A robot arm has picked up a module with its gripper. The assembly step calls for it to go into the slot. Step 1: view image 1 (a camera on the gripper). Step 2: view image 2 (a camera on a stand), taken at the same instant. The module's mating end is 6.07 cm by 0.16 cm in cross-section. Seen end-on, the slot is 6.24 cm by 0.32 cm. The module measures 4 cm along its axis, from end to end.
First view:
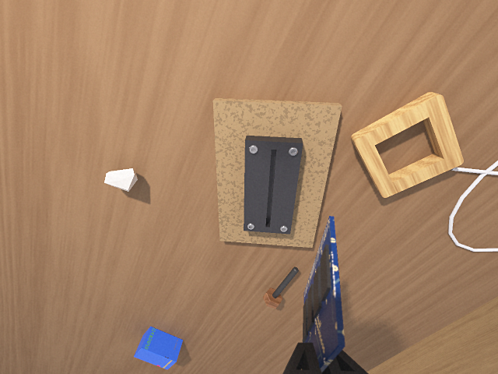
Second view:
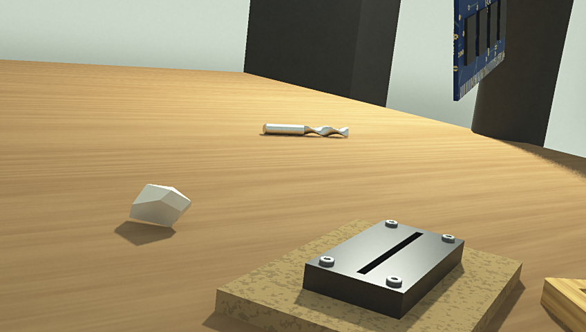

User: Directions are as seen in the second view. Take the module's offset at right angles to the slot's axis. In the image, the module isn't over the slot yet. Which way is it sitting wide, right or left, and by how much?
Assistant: Right, 21.1 mm
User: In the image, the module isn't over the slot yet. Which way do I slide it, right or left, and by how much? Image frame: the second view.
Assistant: Left, 21.1 mm
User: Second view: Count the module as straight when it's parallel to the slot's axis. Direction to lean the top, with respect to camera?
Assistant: Away from the camera.
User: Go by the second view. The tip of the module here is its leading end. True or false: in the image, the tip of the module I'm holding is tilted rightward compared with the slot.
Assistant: True
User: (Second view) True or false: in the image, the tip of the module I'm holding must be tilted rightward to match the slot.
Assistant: False
